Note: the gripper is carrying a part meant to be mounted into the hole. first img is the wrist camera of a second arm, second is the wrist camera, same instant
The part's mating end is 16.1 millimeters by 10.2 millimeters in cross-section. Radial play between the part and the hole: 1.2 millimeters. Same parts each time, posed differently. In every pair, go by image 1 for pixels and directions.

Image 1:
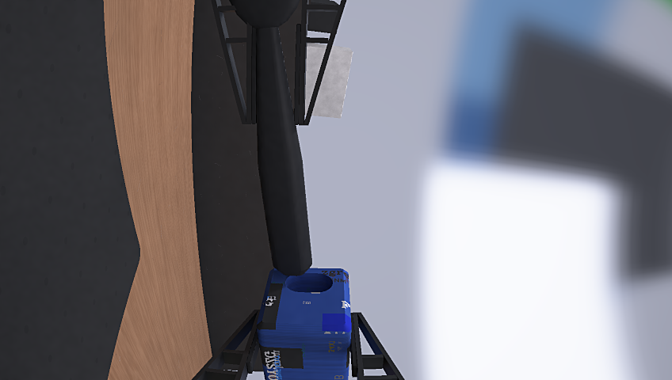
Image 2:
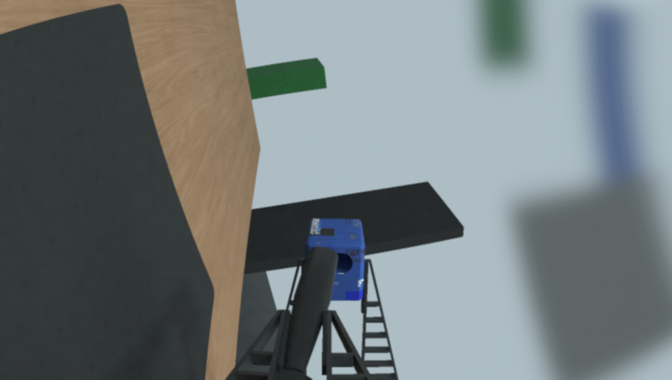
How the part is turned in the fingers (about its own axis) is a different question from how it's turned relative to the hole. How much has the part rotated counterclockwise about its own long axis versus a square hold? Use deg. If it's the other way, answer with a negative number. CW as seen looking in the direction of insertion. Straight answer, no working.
-8

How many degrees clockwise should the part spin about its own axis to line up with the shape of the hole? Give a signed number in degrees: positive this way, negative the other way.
-8

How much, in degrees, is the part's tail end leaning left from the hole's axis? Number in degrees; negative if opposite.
4
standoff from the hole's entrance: 0.0005 m

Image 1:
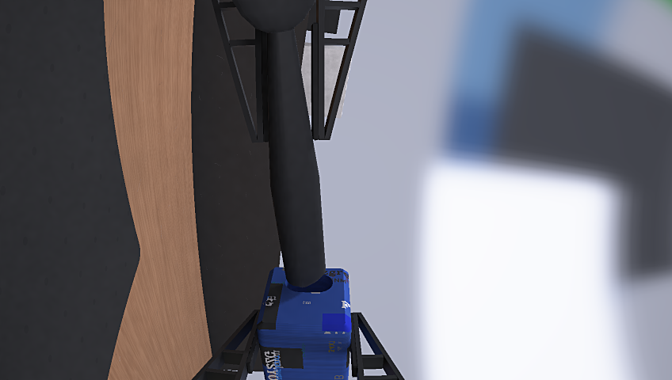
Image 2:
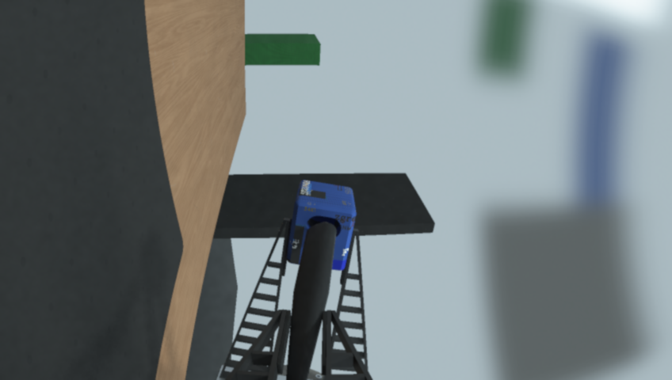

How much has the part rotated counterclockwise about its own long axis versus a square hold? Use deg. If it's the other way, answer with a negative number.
25

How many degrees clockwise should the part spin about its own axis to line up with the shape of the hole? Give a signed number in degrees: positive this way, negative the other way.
34

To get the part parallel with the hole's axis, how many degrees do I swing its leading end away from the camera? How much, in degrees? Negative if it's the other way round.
-13

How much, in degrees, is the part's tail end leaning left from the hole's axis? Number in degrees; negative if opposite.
4
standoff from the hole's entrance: 0.0011 m

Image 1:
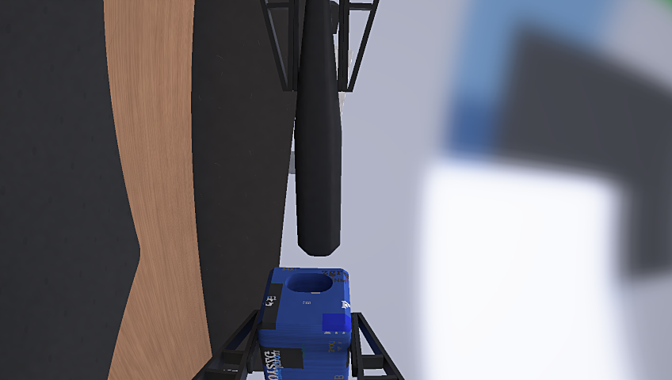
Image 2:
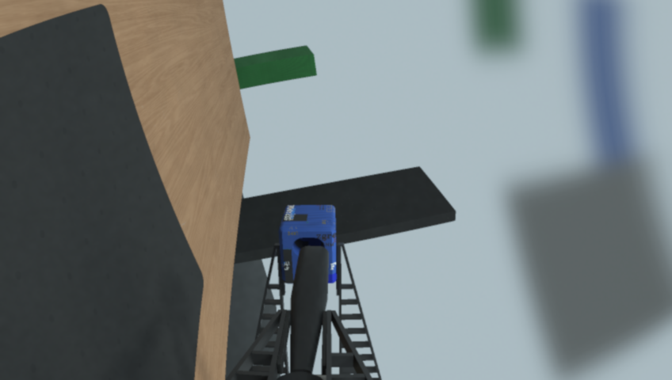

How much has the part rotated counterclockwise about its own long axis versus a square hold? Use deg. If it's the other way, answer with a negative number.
0

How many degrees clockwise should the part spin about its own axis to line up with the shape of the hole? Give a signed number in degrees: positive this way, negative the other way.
-1

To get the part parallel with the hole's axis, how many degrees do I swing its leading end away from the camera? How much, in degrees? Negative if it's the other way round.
1

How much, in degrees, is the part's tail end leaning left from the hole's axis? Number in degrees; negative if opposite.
1
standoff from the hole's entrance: 0.0118 m

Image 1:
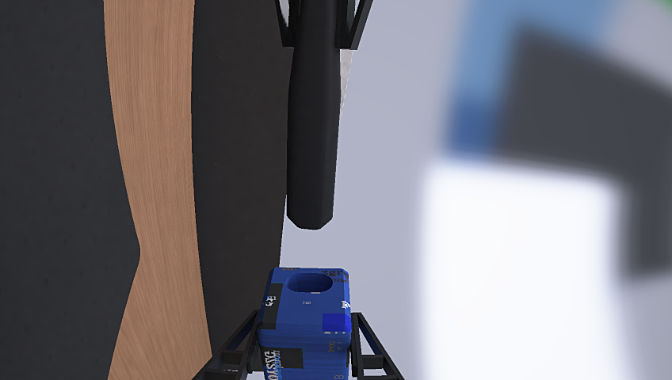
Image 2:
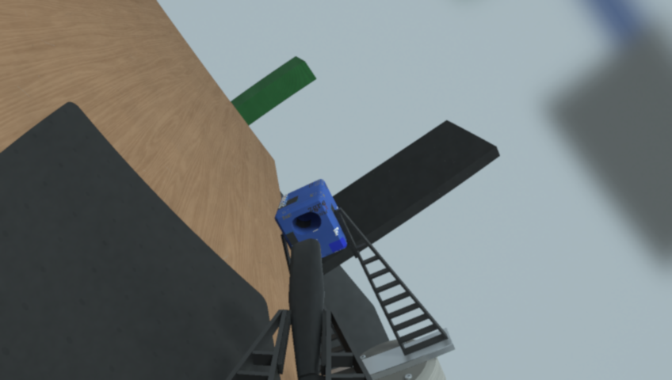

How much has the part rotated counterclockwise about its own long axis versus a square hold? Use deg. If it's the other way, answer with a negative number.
21

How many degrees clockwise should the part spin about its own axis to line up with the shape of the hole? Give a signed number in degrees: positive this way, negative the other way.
-5

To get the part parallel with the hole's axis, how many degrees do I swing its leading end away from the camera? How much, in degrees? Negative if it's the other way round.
-4

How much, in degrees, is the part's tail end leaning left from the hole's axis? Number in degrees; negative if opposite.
-2
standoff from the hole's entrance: 0.0265 m
